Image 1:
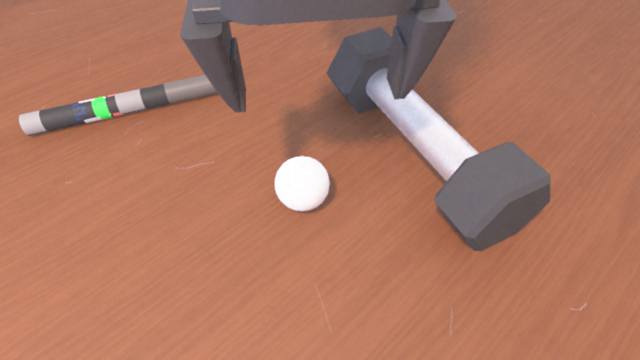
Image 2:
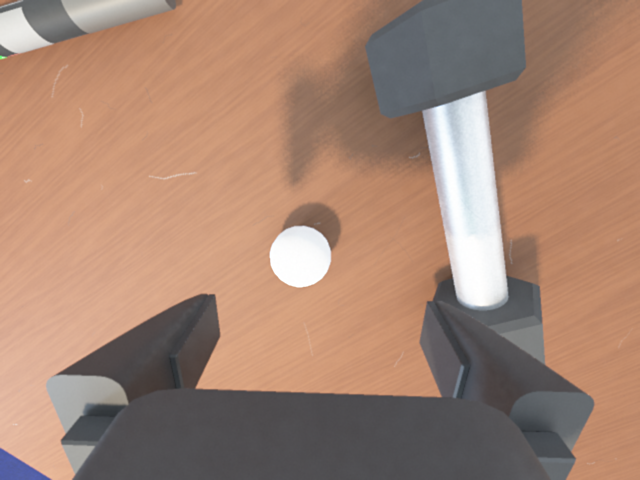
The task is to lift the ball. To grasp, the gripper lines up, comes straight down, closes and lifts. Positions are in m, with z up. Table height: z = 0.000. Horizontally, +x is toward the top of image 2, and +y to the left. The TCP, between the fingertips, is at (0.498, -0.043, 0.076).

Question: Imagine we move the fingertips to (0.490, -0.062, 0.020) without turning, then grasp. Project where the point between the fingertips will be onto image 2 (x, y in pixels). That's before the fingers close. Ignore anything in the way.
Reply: (359, 265)

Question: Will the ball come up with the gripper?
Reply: No.
